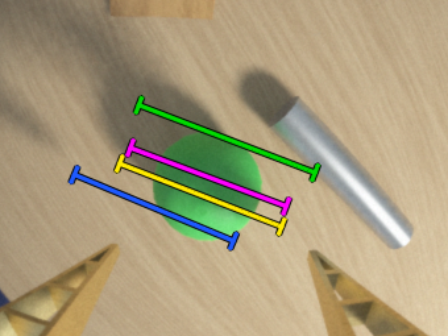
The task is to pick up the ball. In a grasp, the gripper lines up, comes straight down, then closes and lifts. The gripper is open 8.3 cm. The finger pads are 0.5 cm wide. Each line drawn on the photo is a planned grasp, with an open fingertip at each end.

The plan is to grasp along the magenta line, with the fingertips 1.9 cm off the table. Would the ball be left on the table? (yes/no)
no
